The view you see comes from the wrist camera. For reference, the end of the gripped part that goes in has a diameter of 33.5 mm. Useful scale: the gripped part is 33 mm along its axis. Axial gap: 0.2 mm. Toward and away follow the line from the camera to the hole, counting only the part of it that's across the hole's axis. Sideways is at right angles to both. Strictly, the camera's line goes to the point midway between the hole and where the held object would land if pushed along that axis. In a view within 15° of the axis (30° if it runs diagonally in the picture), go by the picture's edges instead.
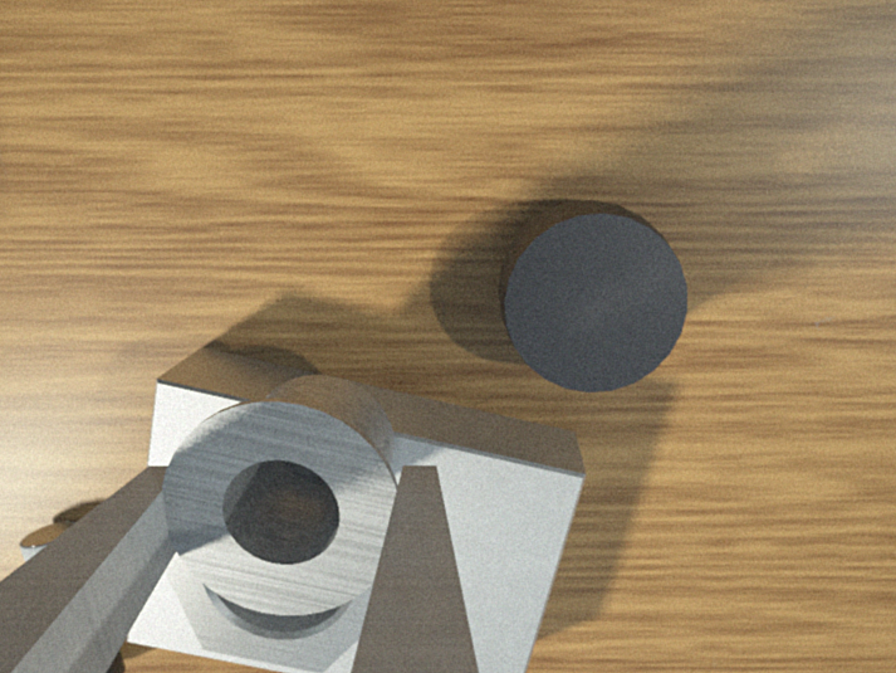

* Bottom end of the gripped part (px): [323, 442]
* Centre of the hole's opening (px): [278, 574]
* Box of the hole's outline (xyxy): [205, 510, 350, 635]
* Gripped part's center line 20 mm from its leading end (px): [300, 481]
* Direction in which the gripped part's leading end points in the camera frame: [0.00, -0.28, 0.96]
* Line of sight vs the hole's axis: 38°
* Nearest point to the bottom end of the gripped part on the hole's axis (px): [278, 574]
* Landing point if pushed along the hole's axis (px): [323, 442]
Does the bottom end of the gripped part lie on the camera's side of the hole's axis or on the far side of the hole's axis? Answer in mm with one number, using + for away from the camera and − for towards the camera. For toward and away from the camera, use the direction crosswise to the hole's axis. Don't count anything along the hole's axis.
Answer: -37.9
